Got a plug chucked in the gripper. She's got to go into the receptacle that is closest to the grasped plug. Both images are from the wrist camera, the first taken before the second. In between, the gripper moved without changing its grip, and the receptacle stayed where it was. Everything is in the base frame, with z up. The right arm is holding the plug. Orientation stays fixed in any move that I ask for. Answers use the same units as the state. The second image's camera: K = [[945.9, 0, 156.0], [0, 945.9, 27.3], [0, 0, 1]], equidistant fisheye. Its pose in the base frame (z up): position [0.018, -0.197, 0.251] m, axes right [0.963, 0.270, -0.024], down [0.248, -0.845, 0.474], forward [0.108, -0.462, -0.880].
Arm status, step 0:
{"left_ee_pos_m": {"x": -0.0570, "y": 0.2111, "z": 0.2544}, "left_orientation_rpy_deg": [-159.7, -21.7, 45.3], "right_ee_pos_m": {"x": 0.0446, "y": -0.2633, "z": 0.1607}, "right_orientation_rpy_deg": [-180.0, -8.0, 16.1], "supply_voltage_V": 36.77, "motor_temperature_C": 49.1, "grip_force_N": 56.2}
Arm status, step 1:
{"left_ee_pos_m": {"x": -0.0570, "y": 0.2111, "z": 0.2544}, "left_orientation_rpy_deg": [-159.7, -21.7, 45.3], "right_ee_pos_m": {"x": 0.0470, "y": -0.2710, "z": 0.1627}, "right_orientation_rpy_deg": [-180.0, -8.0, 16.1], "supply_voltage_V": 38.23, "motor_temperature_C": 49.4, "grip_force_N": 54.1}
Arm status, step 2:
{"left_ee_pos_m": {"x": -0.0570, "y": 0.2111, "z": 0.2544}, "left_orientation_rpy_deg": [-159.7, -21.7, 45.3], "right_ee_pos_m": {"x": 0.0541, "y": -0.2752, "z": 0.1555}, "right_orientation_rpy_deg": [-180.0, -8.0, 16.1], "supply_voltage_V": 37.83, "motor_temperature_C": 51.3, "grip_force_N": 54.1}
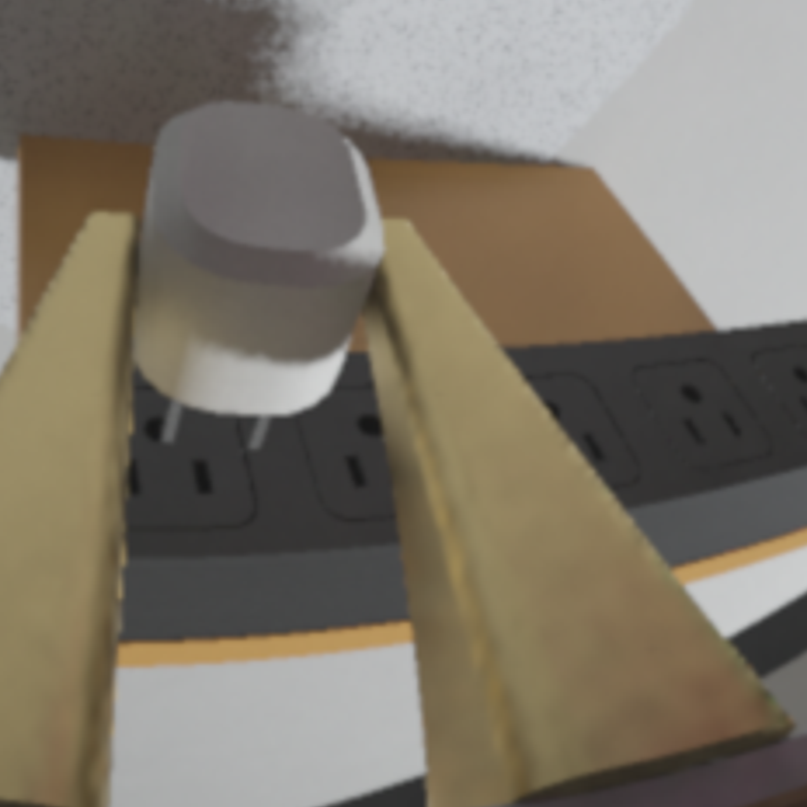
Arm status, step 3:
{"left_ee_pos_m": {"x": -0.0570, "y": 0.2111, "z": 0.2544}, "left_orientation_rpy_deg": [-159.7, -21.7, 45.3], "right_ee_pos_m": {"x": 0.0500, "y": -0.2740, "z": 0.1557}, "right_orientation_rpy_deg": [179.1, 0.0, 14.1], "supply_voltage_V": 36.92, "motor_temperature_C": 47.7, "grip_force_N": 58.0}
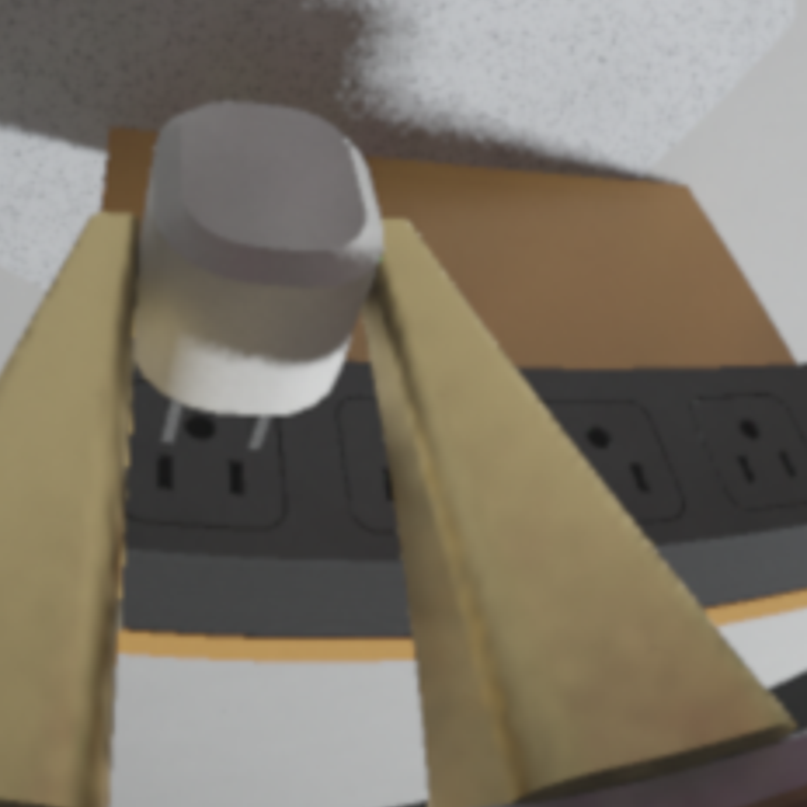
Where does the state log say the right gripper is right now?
{"x": 0.0500, "y": -0.2740, "z": 0.1557}
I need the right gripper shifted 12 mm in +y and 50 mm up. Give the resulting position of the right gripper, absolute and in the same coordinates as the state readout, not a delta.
{"x": 0.0500, "y": -0.2620, "z": 0.2057}
